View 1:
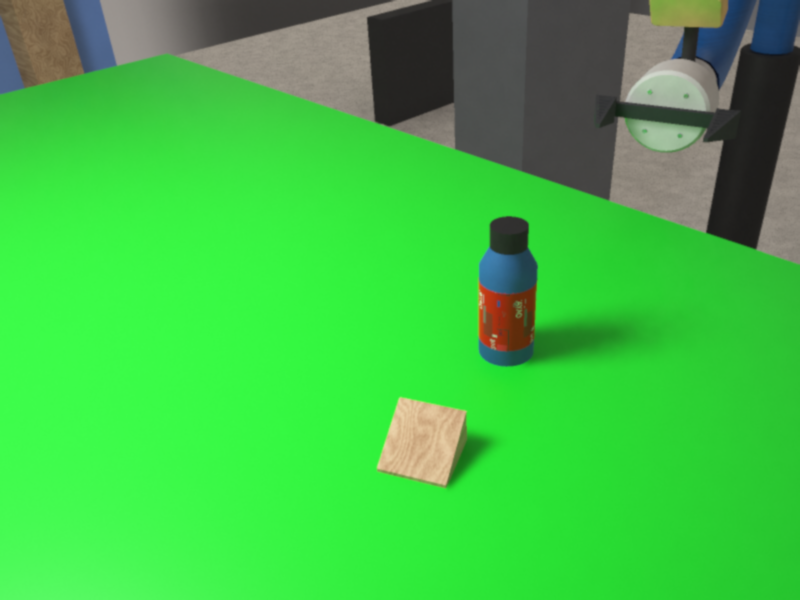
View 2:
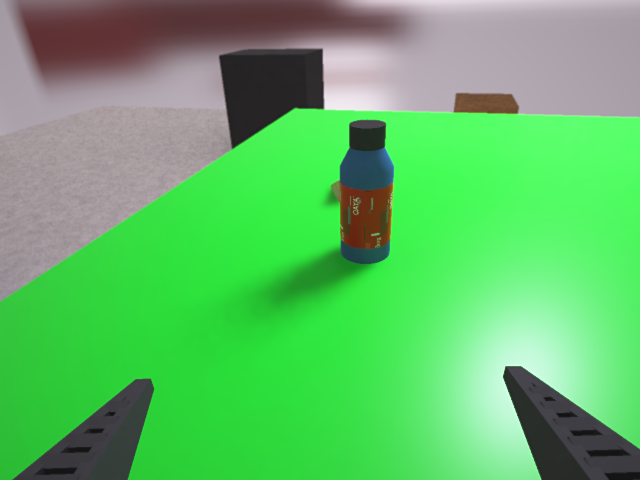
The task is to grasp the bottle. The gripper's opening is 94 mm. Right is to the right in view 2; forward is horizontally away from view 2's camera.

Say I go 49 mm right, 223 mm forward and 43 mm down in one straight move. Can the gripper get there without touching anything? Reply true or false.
true
